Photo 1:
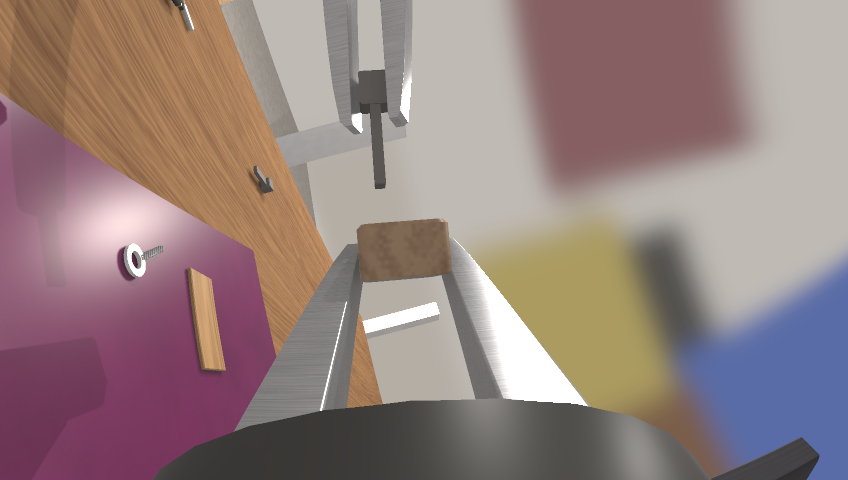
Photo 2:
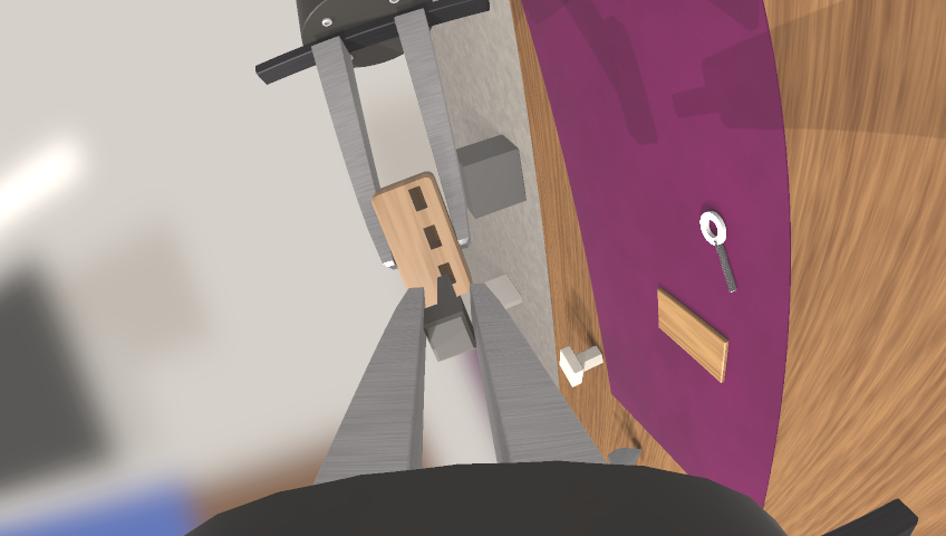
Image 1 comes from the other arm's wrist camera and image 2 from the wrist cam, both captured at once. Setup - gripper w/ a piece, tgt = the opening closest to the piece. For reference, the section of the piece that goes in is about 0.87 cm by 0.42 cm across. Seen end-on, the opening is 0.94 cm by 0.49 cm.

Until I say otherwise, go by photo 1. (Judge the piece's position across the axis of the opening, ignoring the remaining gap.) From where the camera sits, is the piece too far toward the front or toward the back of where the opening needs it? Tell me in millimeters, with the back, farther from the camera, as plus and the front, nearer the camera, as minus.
-1.7 mm

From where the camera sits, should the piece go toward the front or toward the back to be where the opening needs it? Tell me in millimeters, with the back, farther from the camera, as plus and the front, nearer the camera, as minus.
+1.7 mm
